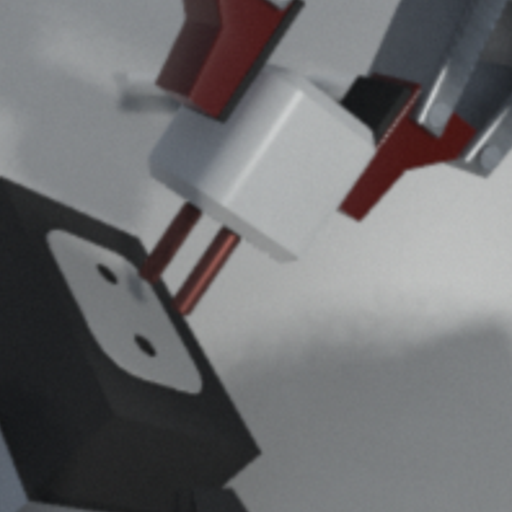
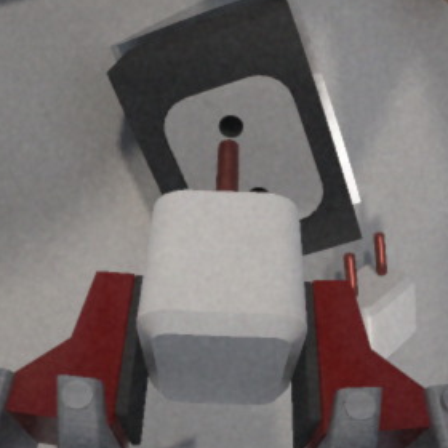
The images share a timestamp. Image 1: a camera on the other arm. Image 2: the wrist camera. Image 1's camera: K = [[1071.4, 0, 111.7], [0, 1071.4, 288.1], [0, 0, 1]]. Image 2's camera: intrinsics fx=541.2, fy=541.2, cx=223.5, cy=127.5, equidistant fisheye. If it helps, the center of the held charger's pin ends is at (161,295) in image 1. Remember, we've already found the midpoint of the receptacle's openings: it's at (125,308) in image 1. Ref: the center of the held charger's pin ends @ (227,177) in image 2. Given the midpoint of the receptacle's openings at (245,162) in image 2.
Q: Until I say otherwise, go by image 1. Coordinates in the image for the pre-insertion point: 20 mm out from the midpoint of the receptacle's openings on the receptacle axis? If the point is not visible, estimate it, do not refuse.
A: (197,238)

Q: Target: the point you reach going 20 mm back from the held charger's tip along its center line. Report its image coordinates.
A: (220,207)

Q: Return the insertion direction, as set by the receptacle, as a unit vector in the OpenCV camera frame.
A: [-0.65, 0.66, 0.37]

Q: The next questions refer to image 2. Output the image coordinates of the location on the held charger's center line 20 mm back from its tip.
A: (224,251)

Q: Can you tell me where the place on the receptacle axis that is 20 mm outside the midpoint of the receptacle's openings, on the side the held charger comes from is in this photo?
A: (241,207)

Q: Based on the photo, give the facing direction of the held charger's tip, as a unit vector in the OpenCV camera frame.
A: [0.03, -0.66, 0.75]

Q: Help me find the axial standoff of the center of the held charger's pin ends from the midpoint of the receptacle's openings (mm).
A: 6.2

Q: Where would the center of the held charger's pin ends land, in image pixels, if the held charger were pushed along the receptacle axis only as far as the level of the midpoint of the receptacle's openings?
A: (229,164)

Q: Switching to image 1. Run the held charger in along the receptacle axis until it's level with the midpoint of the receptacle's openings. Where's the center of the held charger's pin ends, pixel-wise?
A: (139,316)

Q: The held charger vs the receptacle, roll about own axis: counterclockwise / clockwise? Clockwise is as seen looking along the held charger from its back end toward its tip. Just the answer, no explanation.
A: clockwise

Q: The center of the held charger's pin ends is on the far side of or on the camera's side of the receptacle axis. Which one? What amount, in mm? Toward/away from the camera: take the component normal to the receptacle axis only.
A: 2.4 mm to the far side

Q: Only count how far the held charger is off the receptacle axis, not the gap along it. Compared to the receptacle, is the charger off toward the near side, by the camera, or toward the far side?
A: Toward the far side, 2.4 mm.

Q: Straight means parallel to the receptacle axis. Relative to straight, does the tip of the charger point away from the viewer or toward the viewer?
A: toward

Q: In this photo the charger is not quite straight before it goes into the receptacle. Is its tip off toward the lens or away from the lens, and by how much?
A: Toward the lens, 16°

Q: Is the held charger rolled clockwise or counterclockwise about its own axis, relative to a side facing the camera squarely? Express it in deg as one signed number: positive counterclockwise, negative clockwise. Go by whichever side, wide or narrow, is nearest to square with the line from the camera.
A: 27

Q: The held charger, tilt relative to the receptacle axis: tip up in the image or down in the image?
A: down

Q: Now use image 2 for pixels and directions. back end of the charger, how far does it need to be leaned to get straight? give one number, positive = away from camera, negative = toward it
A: -19°

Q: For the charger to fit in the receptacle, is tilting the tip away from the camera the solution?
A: Yes
